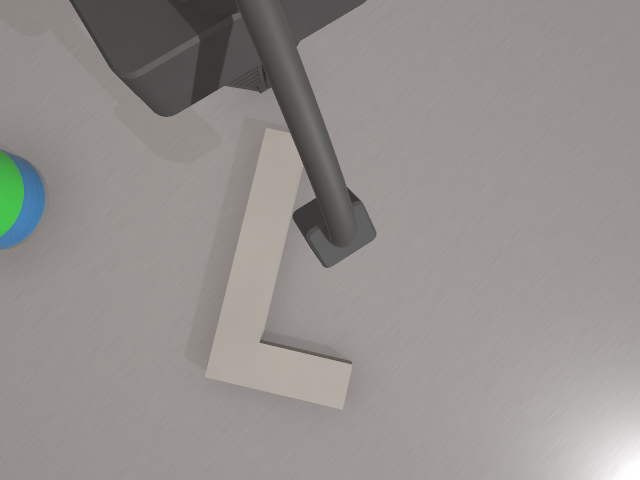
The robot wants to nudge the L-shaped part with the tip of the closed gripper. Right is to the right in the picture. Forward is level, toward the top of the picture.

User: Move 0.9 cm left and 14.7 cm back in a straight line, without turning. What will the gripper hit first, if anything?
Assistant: The L-shaped part
